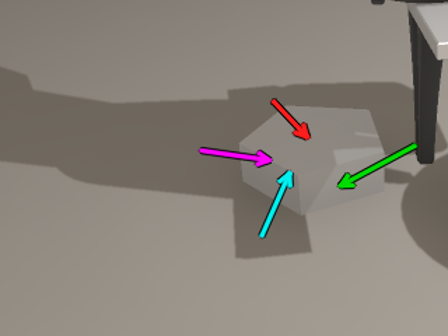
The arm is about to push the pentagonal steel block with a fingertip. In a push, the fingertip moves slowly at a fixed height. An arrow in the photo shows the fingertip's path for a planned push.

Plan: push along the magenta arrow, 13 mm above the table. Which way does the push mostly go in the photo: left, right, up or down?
right

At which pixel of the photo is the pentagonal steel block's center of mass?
(316, 155)

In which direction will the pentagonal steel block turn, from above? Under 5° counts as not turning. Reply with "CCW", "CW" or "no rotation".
CCW
